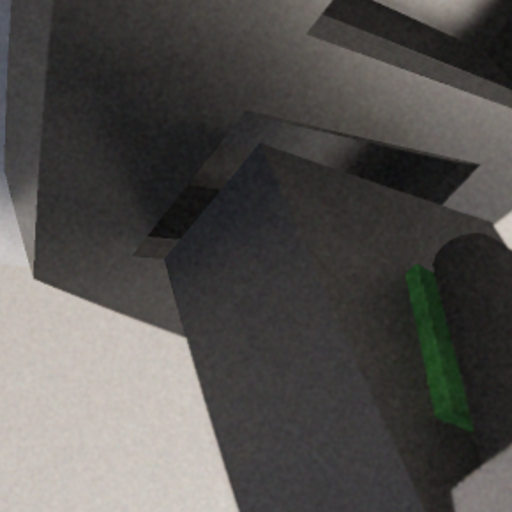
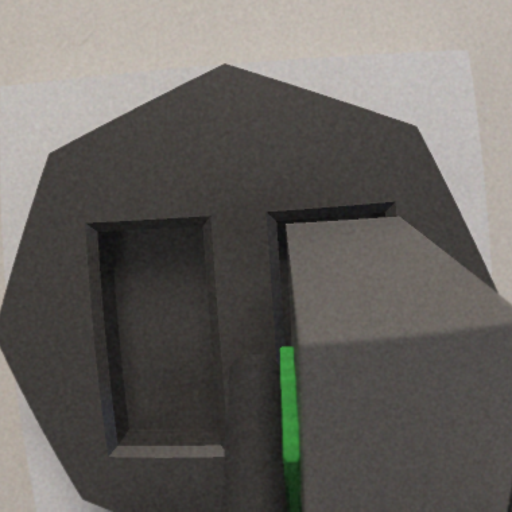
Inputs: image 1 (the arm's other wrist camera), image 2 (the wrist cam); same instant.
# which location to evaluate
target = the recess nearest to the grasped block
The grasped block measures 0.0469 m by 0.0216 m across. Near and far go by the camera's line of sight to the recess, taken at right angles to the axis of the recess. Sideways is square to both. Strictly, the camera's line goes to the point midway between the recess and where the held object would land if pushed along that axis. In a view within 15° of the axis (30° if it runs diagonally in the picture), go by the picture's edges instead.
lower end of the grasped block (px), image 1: (345, 241)
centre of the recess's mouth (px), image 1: (327, 207)
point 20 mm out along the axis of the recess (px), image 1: (396, 320)
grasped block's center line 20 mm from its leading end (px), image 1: (401, 356)
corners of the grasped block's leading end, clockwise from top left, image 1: (259, 142), (491, 221), (403, 308), (163, 258)
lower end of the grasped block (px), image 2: (346, 336)
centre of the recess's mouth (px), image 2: (340, 332)
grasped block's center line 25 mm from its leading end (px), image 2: (365, 394)
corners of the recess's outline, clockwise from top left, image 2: (276, 221), (386, 212), (398, 433), (292, 444)
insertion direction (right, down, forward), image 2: [0.02, 0.12, 0.99]
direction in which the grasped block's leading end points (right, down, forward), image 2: [0.03, -0.05, 1.00]
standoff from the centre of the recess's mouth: 0.6 cm
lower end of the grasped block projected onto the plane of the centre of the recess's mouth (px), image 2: (342, 331)
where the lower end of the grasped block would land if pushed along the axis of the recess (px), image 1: (326, 210)
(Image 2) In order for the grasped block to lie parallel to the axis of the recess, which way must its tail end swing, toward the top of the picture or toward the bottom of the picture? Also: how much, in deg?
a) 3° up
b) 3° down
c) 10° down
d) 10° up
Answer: d
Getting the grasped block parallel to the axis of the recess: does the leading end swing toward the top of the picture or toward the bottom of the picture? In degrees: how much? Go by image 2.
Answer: 10° down
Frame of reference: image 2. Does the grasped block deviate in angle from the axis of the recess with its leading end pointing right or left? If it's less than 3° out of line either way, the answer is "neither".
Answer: neither
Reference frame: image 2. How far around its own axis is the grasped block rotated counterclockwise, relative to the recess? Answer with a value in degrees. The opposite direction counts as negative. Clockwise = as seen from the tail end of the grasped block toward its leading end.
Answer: -1
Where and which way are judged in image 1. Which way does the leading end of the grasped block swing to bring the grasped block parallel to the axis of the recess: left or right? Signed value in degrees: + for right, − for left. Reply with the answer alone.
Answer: -4
